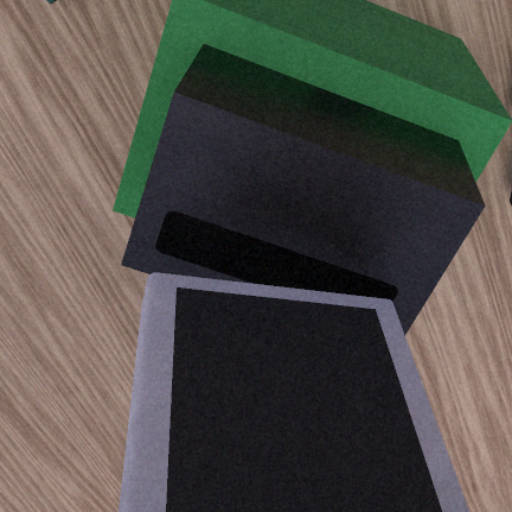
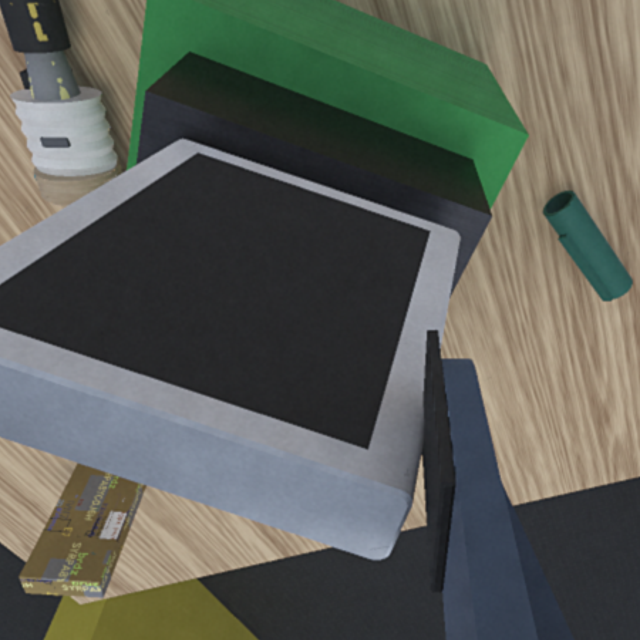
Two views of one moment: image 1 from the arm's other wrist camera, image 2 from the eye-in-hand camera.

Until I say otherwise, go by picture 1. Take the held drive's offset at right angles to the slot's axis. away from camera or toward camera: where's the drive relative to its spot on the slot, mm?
away from camera, 5 mm
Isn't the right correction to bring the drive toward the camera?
Yes
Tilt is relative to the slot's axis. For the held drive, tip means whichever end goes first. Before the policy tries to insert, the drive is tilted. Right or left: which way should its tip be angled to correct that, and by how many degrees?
Right, 11 degrees
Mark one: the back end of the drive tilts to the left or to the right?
right
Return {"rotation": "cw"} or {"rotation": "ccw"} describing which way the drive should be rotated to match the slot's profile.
{"rotation": "cw"}
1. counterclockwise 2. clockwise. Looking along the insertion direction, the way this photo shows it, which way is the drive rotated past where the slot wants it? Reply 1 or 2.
1
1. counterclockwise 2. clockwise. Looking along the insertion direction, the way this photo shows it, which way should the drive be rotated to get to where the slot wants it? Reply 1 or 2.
2
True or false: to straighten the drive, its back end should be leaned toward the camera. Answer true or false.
true
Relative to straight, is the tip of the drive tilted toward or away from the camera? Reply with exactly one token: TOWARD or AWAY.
TOWARD
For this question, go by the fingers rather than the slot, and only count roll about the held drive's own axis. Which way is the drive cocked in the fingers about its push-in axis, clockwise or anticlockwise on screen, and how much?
clockwise, 16°
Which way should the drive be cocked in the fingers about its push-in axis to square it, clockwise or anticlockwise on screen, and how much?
anticlockwise, 16°
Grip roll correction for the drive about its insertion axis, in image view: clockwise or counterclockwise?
counterclockwise
